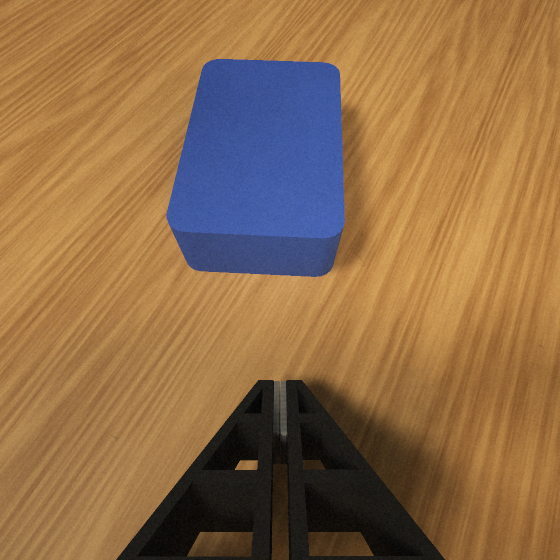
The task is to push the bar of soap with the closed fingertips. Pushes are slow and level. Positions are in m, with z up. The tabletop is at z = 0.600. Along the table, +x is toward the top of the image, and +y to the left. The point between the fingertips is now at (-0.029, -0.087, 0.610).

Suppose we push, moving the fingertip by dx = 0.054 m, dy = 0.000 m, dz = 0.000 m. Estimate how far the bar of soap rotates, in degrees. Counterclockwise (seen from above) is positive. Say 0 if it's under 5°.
0

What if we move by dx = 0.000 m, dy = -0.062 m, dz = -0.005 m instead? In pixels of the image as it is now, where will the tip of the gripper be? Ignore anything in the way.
(488, 397)
